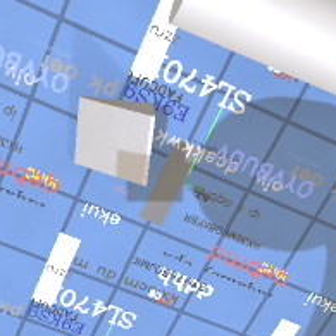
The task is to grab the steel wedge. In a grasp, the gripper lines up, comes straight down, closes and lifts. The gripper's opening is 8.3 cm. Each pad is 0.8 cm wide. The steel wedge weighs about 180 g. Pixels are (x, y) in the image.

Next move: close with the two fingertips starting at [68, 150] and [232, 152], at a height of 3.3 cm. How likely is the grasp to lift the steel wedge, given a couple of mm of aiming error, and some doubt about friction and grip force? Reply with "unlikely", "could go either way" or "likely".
unlikely
